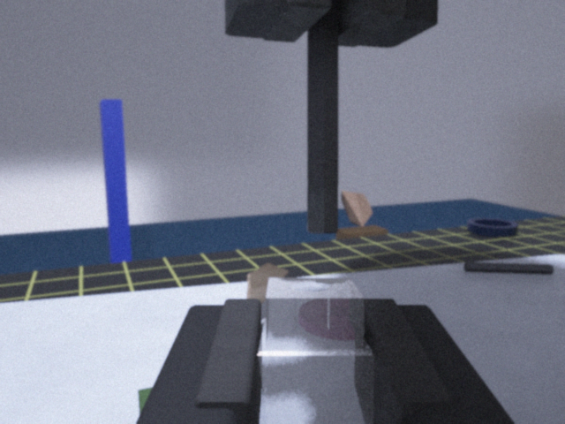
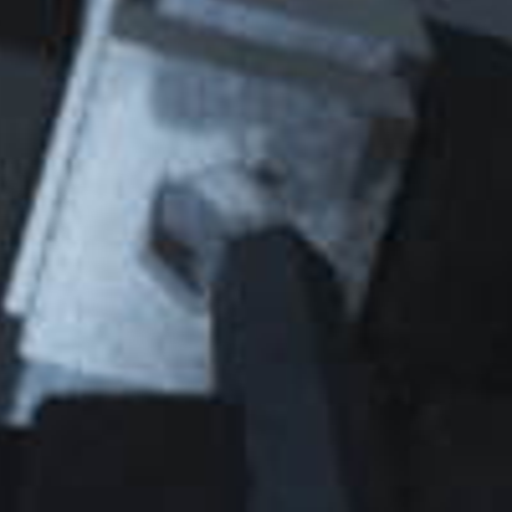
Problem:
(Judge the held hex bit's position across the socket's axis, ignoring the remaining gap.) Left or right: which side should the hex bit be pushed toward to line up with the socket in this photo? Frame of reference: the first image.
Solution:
left
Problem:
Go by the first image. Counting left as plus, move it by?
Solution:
2.0 mm
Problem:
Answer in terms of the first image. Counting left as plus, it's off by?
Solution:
-2.0 mm
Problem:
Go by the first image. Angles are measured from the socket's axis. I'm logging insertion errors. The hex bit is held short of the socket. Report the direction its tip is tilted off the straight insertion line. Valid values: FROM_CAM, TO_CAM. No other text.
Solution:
TO_CAM
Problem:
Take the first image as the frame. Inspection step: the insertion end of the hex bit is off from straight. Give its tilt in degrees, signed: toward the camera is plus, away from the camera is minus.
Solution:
2°
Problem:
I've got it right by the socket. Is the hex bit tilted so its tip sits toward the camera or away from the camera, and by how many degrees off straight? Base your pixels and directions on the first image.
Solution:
Tip toward the camera, 2°
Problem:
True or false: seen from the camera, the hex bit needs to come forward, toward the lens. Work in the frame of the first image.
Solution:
True
